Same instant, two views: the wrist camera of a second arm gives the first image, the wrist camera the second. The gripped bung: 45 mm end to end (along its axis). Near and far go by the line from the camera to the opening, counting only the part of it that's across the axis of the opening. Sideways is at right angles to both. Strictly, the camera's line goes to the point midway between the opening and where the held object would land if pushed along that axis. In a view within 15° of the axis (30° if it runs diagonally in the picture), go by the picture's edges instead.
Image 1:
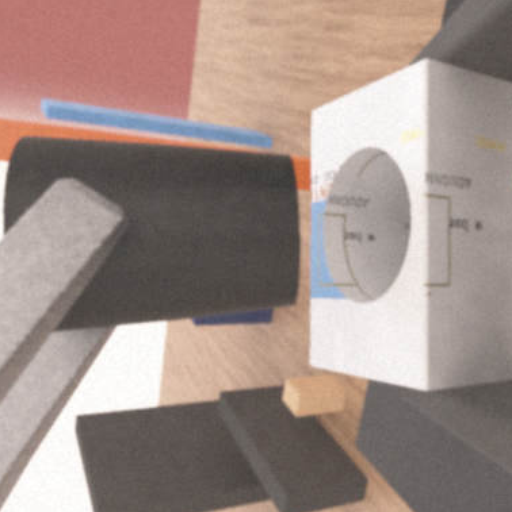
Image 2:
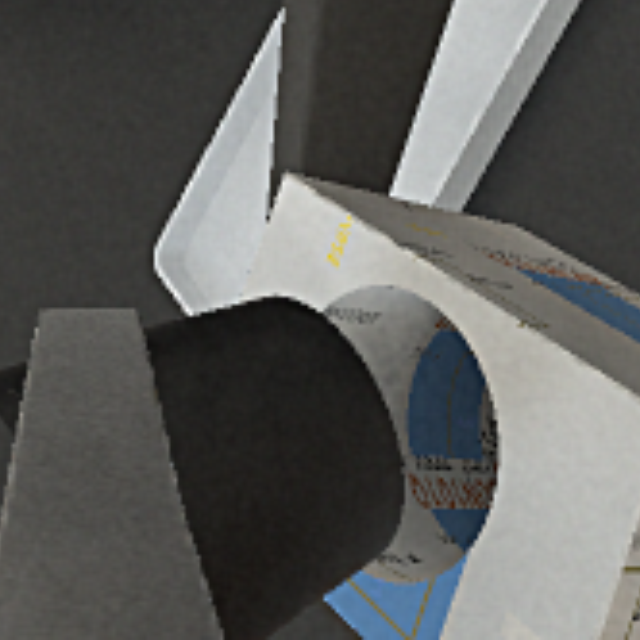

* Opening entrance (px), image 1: (362, 225)
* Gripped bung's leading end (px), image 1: (290, 231)
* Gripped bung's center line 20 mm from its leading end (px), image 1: (184, 232)
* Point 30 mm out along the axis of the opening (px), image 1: (228, 215)
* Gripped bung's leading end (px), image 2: (307, 425)
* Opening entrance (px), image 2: (384, 426)
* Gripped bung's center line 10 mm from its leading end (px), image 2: (246, 454)
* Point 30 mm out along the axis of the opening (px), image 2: (221, 413)
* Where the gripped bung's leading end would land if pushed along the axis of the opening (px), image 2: (398, 433)
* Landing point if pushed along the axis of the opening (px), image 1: (363, 235)
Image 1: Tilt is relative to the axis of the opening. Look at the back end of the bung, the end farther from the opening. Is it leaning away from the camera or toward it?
Away
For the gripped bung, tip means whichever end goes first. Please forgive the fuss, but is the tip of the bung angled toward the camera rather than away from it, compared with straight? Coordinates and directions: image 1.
Yes
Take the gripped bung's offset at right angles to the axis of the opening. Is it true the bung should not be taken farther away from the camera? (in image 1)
No
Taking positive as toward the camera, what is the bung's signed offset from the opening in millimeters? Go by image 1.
+0.8 mm
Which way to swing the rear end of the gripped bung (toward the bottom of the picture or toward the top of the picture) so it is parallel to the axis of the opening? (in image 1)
Up
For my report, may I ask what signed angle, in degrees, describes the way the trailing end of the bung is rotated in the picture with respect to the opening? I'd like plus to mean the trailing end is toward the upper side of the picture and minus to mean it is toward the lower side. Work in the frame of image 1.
-5°
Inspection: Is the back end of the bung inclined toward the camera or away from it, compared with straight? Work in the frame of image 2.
The back end is inclined 8° away from the camera.
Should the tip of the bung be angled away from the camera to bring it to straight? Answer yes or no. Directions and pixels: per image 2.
yes
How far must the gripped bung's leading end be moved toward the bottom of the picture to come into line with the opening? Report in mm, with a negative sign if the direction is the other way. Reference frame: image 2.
-0.6
